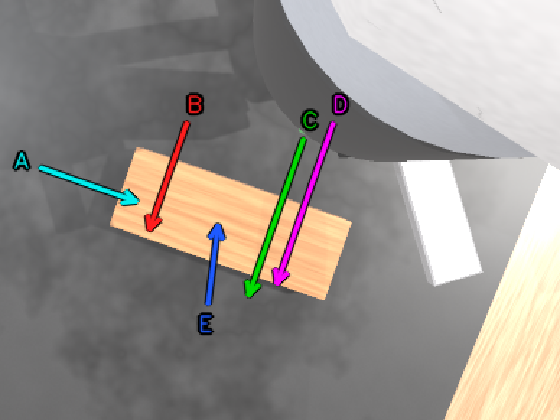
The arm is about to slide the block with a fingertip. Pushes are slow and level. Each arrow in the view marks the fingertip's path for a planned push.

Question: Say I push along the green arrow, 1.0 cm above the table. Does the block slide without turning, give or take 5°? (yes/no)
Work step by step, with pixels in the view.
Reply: The push goes from (303, 139) to (248, 294).
In the view, it goes mostly down.
The center of mass is at (231, 221).
The push's line passes right of the center of mass.
Pushing down, right of the center of mass, turns it clockwise.
Answer: no
